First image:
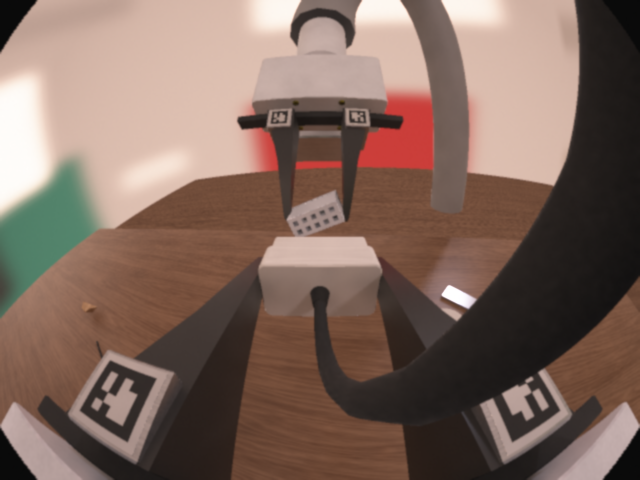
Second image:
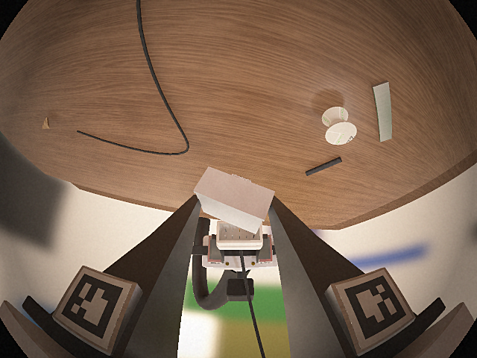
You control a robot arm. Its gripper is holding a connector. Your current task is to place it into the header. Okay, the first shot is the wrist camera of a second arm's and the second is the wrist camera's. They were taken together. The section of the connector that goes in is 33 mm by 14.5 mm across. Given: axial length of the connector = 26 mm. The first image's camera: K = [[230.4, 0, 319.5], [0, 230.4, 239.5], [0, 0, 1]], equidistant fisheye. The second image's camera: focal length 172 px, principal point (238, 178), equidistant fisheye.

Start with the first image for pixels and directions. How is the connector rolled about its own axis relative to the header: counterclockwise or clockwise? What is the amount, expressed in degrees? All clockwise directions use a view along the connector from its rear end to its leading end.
Clockwise, 23°
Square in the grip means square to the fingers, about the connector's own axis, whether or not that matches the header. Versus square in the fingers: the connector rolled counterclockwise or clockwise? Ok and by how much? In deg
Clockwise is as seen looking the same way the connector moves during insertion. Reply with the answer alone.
Clockwise, 23°
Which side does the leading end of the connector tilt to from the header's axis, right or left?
Left
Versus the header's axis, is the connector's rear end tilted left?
No
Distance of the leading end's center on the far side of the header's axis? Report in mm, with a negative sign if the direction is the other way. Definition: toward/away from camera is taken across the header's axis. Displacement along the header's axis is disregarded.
0
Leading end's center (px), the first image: (315, 220)
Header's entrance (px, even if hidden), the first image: (320, 256)
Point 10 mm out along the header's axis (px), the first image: (320, 246)
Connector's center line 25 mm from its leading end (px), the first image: (317, 208)
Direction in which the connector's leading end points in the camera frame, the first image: [-0.04, 0.42, -0.90]
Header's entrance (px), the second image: (239, 231)
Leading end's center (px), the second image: (233, 212)
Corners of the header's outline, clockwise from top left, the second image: (219, 223), (259, 222), (260, 240), (218, 240)
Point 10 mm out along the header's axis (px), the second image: (239, 228)
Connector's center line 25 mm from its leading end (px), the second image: (234, 192)
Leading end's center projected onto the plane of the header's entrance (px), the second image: (236, 232)
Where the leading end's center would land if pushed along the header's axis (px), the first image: (313, 256)
